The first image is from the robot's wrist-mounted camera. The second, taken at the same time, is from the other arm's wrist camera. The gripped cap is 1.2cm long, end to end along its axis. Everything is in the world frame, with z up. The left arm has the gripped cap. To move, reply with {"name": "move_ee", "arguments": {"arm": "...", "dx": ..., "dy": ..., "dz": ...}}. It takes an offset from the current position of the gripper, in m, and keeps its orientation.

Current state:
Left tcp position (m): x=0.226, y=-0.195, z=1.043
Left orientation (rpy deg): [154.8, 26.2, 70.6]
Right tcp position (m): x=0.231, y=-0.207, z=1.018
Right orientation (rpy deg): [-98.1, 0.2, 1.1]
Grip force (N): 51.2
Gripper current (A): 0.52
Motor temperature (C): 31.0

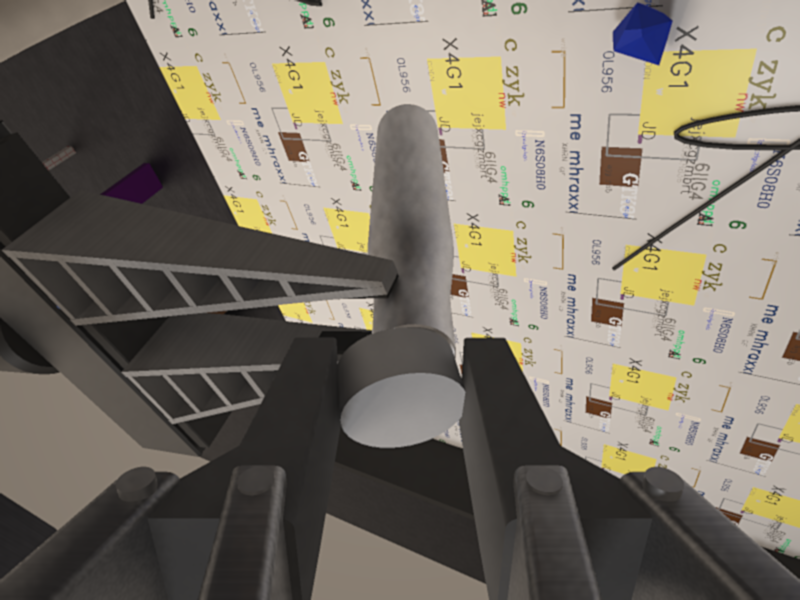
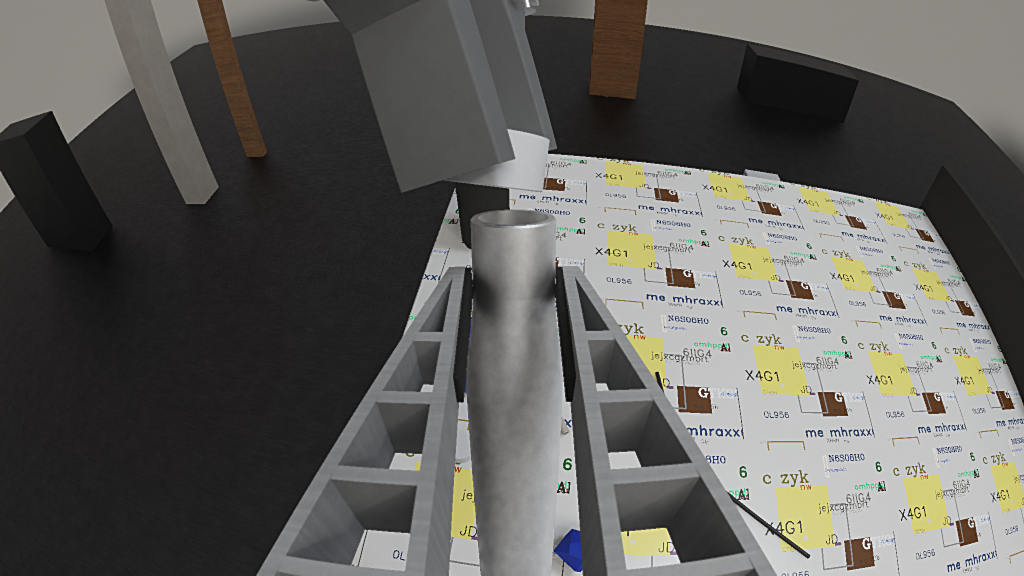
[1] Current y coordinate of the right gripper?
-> -0.207
